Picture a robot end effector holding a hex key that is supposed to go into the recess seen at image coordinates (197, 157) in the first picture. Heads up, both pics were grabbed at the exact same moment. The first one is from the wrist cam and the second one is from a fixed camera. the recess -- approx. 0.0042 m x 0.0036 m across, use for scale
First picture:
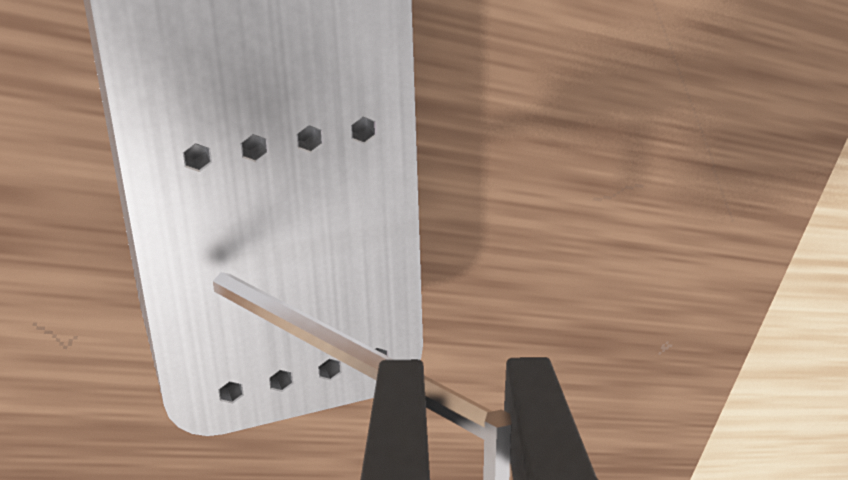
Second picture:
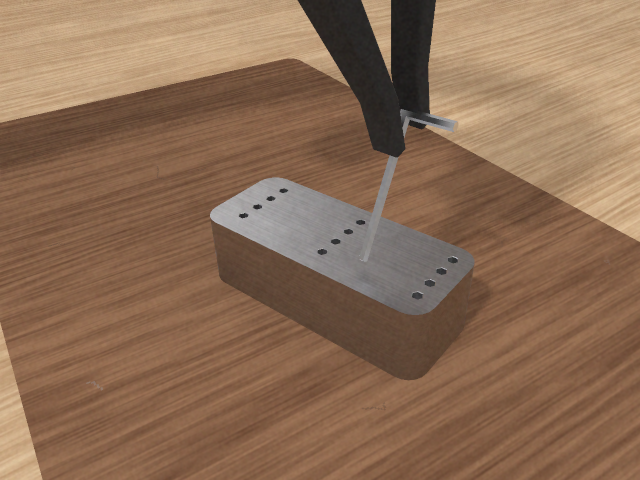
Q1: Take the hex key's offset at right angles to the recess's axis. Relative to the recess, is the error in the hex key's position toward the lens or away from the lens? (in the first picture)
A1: Away from the lens
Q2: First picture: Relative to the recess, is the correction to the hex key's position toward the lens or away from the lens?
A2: Toward the lens
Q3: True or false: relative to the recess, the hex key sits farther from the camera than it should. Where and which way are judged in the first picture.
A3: True
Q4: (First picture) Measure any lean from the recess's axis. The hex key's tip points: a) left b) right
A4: a
